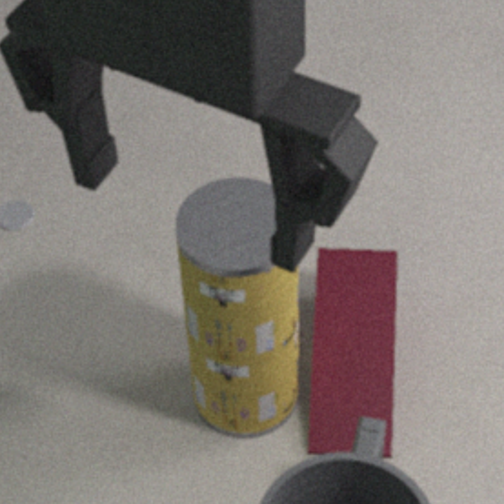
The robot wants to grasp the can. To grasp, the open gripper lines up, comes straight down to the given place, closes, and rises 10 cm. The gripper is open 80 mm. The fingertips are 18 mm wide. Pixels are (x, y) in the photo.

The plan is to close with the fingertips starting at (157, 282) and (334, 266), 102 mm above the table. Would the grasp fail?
No
